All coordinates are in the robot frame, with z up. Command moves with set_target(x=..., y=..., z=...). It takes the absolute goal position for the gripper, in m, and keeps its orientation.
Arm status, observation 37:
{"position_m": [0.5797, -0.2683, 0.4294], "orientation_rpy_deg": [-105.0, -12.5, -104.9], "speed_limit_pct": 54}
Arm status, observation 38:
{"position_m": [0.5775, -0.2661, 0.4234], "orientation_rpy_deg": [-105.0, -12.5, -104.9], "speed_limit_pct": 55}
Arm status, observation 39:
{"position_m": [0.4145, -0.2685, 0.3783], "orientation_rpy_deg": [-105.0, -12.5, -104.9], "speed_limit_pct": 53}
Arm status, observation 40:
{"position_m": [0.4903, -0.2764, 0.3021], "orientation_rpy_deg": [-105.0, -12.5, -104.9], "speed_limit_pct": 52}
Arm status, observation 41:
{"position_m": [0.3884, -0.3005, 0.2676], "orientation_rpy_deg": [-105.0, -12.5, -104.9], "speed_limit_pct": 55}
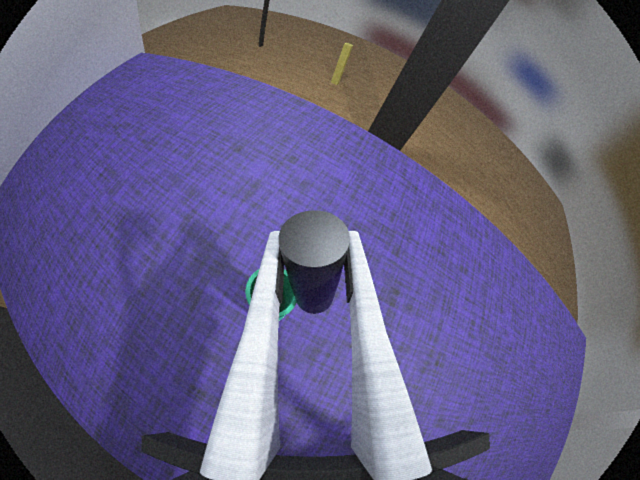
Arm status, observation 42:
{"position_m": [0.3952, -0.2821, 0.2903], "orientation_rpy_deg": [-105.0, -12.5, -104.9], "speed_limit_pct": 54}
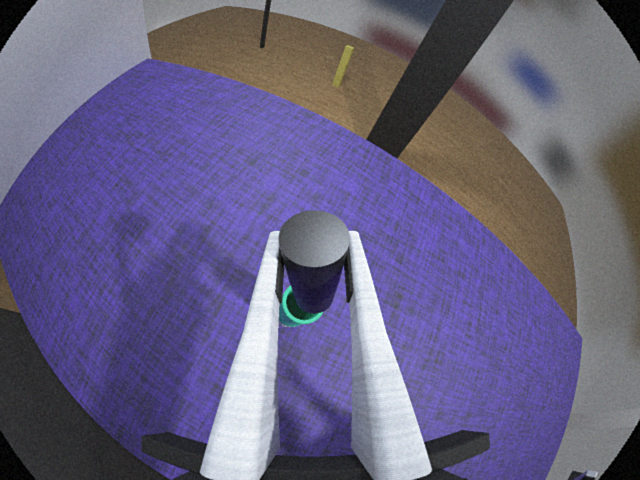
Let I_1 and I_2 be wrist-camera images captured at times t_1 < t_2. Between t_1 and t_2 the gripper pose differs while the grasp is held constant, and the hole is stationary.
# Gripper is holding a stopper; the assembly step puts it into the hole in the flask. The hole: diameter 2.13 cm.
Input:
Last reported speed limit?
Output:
54%

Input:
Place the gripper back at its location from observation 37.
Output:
set_target(x=0.5797, y=-0.2683, z=0.4294)

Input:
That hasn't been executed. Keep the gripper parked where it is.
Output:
set_target(x=0.3952, y=-0.2821, z=0.2903)
